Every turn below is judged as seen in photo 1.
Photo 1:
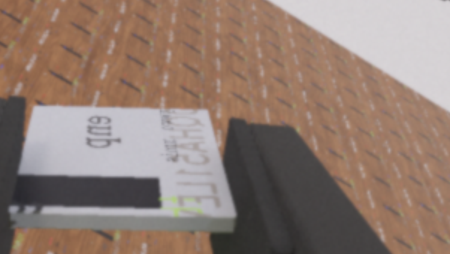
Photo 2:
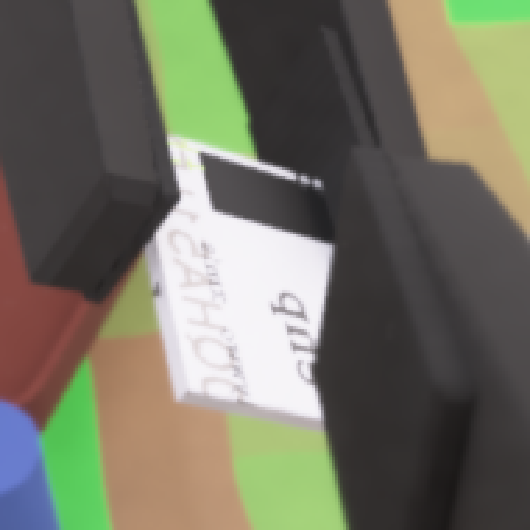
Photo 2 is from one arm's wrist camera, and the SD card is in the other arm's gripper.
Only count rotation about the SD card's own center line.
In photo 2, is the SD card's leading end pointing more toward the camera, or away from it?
Toward

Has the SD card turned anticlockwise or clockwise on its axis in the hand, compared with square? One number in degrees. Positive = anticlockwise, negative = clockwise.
5

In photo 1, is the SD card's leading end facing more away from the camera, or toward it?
Away
